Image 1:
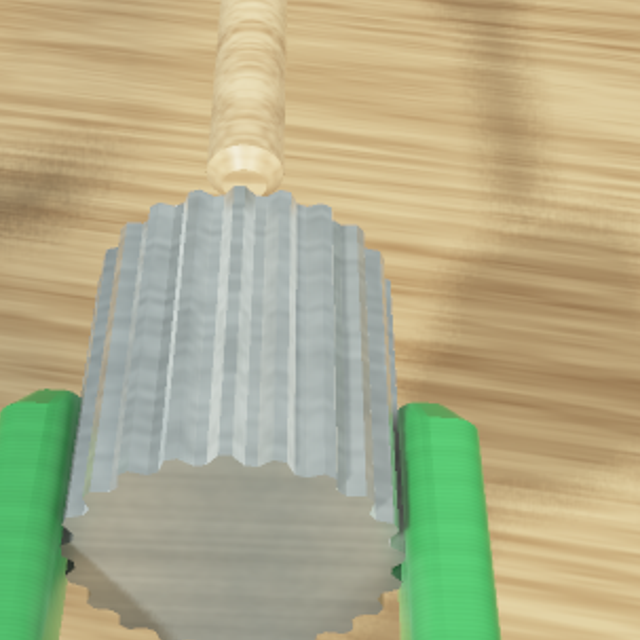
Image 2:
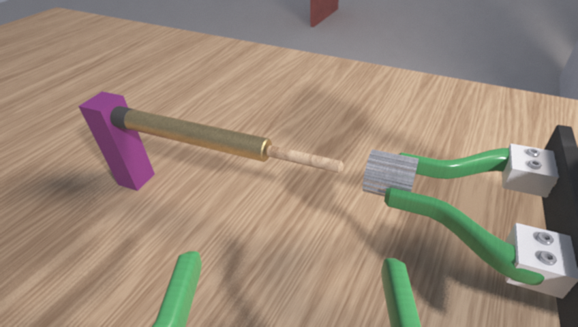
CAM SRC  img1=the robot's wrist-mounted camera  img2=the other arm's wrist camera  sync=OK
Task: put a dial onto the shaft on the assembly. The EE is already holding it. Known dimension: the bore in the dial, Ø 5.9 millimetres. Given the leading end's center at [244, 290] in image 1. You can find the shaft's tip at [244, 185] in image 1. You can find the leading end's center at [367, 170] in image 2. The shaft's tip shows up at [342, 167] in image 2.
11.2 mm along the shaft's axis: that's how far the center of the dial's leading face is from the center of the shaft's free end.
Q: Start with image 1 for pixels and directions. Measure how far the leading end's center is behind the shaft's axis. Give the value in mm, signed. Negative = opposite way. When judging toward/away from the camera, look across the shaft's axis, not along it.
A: -1.4
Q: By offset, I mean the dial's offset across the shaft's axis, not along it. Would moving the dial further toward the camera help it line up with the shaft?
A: No
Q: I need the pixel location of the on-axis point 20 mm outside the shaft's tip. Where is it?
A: [232, 415]
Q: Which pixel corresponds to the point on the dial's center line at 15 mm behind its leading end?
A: [234, 490]
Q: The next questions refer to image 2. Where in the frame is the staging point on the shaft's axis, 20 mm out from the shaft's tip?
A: [387, 177]
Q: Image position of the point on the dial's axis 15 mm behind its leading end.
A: [402, 178]
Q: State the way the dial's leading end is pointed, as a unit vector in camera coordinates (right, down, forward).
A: [-0.92, -0.21, 0.33]
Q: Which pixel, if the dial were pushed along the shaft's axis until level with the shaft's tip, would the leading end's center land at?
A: [343, 164]
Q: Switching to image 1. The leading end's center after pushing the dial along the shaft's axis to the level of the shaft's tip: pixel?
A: [250, 171]
